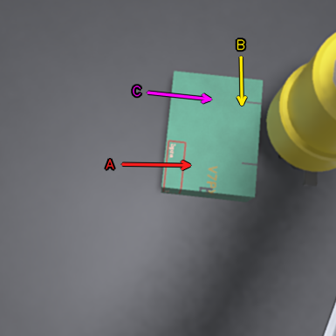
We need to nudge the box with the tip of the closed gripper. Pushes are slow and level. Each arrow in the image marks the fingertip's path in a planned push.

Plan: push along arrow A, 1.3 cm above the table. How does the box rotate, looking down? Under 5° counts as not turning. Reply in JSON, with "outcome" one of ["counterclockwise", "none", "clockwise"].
{"outcome": "counterclockwise"}
